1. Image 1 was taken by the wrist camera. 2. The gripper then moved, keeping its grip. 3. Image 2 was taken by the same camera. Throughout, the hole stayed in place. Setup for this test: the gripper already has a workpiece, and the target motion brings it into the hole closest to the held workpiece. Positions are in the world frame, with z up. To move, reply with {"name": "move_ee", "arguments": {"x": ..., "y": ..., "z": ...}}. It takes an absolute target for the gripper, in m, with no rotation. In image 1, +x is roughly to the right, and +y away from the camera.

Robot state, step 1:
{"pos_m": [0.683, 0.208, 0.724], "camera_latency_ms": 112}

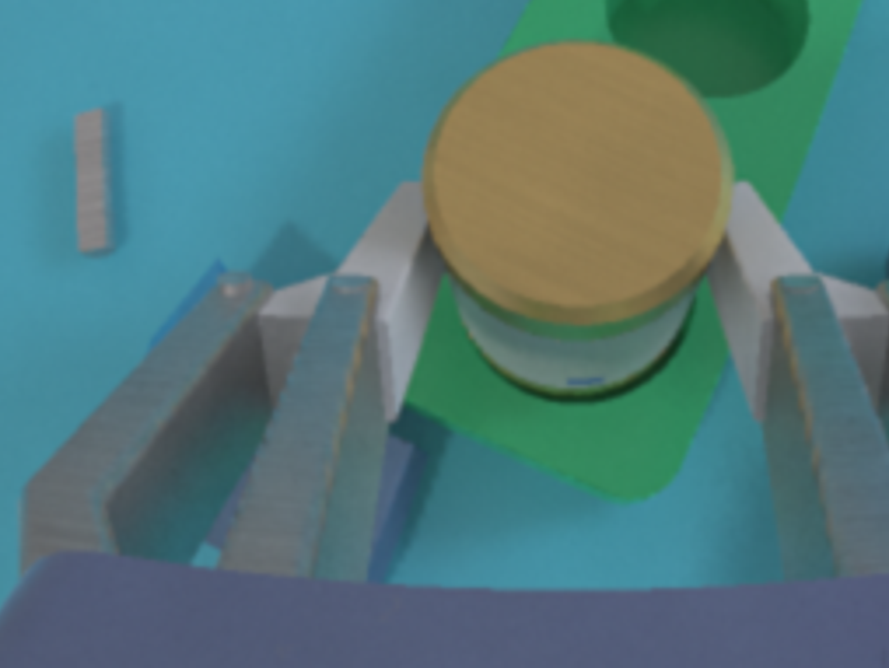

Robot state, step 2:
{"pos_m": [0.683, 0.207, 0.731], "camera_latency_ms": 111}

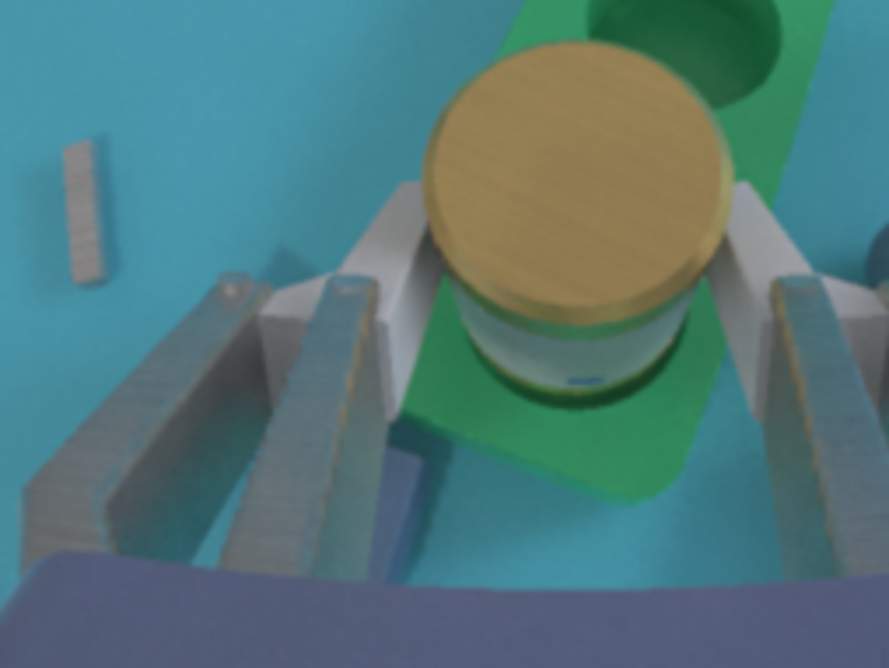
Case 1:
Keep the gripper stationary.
{"name": "move_ee", "arguments": {"x": 0.683, "y": 0.207, "z": 0.731}}
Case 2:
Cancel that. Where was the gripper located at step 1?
[0.683, 0.208, 0.724]
